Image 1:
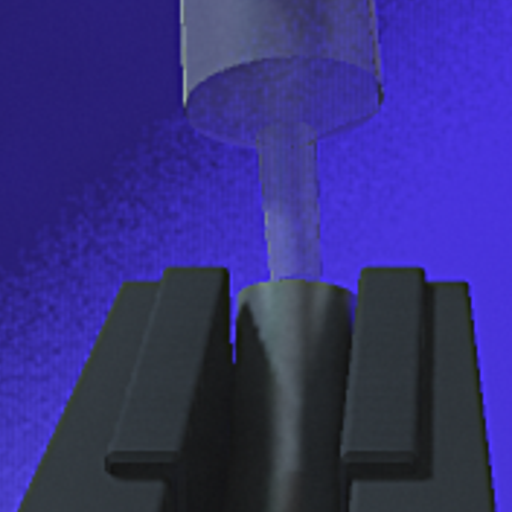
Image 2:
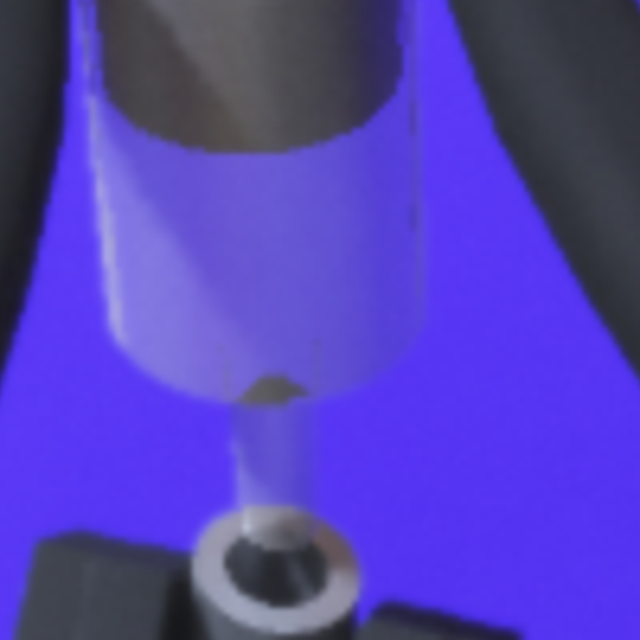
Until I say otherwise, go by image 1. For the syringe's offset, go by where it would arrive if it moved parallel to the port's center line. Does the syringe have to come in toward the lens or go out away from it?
in

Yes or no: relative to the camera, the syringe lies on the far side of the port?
Yes

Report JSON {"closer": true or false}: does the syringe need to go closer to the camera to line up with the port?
{"closer": true}

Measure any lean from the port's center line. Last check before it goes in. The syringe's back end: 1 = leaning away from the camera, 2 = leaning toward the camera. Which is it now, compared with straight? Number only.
1

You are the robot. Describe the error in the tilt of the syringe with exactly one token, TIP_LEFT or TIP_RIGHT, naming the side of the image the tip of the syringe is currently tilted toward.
TIP_RIGHT

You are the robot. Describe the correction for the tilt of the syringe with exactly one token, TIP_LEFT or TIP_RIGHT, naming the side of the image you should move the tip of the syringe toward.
TIP_LEFT

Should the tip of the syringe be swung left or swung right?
It should be swung left.
